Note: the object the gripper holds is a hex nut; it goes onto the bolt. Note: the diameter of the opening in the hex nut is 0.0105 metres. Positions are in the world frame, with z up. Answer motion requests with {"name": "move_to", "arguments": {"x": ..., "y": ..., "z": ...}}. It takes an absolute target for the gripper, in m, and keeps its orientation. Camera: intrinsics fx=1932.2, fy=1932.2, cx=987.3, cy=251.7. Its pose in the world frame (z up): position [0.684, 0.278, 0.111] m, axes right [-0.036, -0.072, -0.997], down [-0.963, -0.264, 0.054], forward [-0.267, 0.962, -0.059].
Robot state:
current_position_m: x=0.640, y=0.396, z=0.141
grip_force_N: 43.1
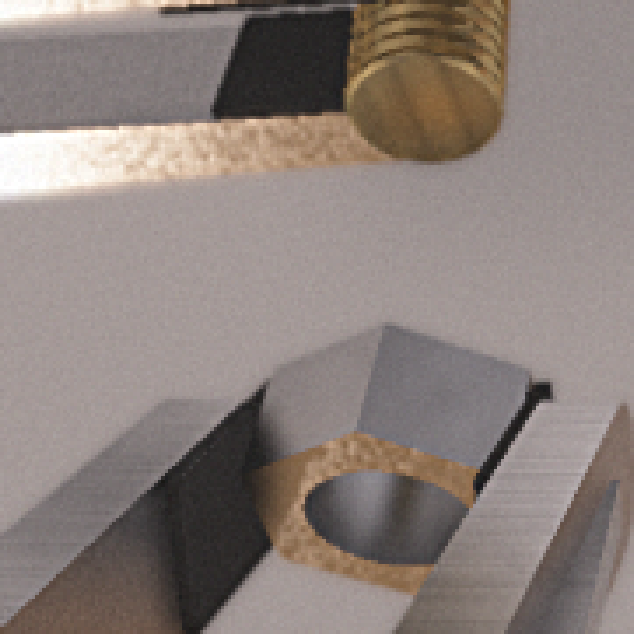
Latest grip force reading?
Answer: 43.1 N
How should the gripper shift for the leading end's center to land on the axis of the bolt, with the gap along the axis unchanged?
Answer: {"name": "move_to", "arguments": {"x": 0.652, "y": 0.389, "z": 0.138}}
